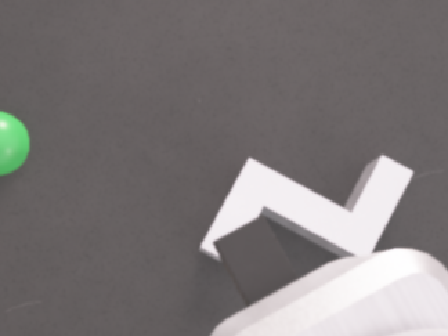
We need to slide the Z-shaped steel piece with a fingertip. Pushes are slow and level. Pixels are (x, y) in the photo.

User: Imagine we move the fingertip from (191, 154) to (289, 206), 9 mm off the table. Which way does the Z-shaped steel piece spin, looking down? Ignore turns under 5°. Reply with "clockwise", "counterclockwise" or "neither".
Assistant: neither

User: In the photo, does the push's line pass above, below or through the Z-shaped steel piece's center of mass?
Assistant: Through it

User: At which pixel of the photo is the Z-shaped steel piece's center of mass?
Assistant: (302, 212)

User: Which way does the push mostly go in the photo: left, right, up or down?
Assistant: right
